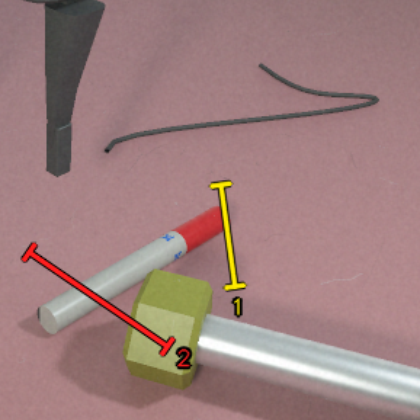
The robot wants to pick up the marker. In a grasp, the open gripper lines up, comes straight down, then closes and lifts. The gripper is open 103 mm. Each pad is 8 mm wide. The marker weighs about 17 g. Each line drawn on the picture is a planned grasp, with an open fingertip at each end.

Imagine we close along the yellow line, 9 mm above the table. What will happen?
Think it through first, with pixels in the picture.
Open fingertips: (235, 286) and (220, 184)
Way in: clear.
The fingers overlap it by 7 mm from their tips.
They meet a corner or a slope.
That's too steep for friction to hold.
Answer: It slips out as the fingers close.
